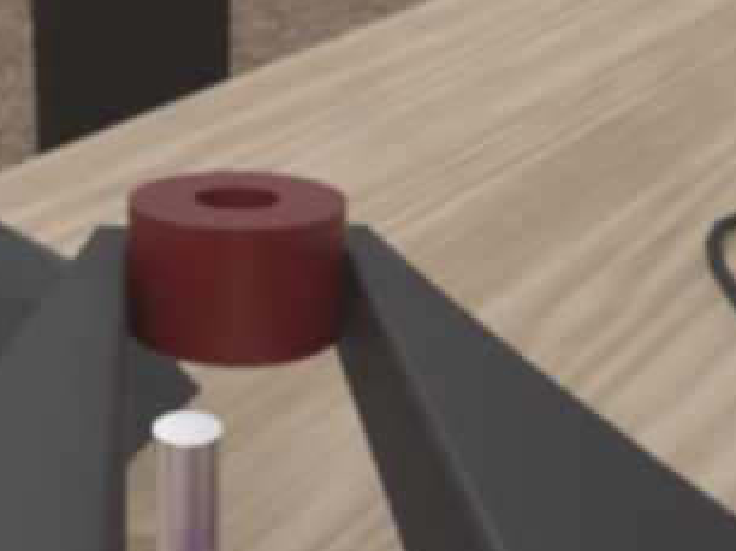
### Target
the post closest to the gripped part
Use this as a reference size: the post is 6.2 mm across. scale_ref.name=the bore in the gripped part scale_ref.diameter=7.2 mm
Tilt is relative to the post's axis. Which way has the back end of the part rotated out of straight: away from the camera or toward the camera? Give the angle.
Away from the camera, 5°

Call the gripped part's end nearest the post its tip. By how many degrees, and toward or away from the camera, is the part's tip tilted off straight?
5 degrees, toward the camera.

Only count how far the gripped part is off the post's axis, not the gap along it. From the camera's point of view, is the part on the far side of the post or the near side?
The near side

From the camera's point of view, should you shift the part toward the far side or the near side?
The far side

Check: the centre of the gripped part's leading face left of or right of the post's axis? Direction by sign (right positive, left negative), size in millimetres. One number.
+4.2

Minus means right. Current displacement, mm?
-4.2 mm
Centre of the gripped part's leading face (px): (234, 330)
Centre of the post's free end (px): (187, 428)
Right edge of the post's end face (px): (221, 428)
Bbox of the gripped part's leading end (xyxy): [128, 296, 341, 369]
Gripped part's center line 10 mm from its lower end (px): (236, 218)
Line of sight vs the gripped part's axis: 70°
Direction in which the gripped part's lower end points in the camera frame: [0.01, 0.95, 0.32]
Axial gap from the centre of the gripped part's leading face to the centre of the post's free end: 12.5 mm
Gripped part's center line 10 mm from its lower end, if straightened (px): (235, 222)
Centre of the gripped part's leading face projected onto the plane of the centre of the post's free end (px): (234, 458)
